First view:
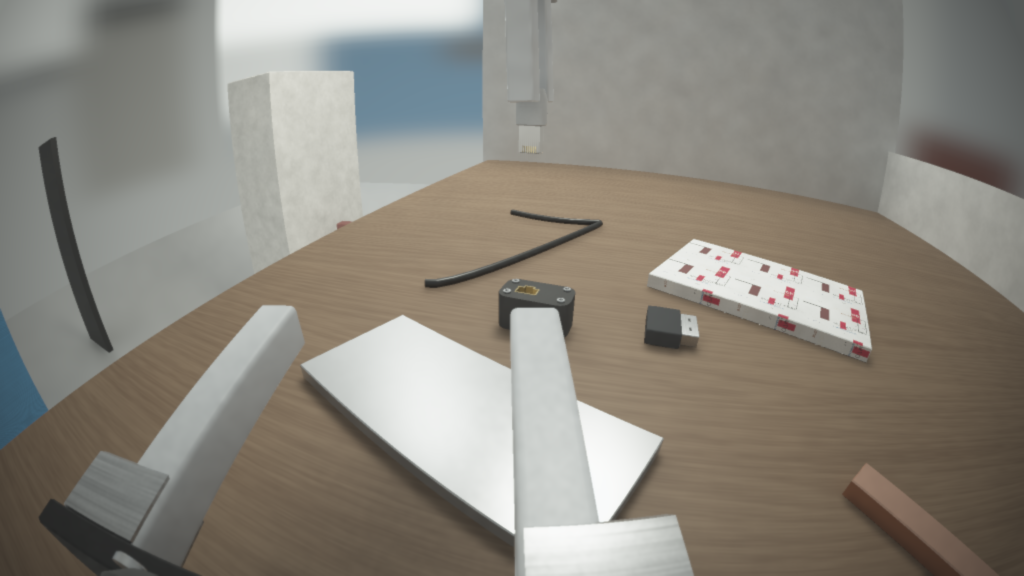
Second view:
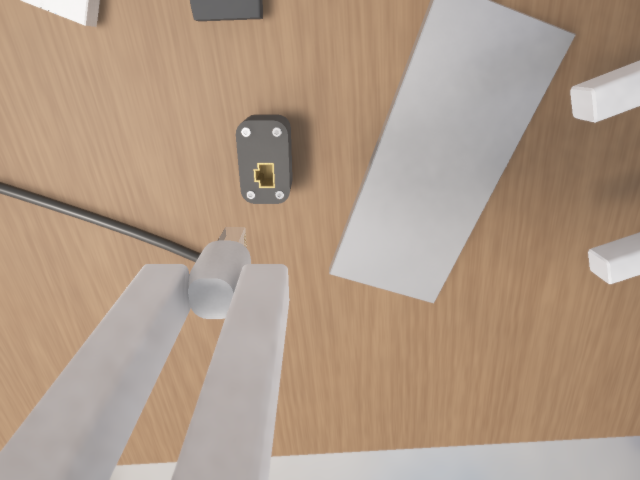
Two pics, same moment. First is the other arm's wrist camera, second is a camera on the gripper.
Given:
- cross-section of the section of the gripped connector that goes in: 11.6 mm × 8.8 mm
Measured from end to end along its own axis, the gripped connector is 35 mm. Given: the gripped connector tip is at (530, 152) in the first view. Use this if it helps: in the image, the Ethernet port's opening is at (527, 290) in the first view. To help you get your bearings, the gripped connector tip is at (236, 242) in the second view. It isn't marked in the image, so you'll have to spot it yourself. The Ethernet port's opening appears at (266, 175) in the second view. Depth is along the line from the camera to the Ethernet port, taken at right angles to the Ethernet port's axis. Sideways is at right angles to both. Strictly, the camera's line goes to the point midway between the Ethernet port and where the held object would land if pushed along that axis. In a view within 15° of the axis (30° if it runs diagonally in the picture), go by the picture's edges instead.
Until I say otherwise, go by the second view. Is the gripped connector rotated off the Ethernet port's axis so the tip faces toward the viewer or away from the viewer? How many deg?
0.1° away
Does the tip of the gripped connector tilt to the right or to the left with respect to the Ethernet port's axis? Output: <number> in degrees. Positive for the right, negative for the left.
0.0
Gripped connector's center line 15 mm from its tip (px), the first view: (531, 125)
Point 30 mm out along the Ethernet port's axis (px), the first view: (528, 243)
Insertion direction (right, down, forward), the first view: [-0.01, 0.91, 0.42]
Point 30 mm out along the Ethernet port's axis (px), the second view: (258, 193)
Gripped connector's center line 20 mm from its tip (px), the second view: (224, 271)
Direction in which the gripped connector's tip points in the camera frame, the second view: [0.00, -0.42, 0.91]
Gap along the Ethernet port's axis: 82.0 mm
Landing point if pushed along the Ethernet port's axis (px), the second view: (266, 175)
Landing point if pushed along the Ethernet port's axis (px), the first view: (527, 290)
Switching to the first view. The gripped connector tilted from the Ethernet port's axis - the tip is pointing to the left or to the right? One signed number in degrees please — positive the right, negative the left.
-0.1
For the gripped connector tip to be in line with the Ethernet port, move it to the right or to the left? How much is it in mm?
0.0 mm
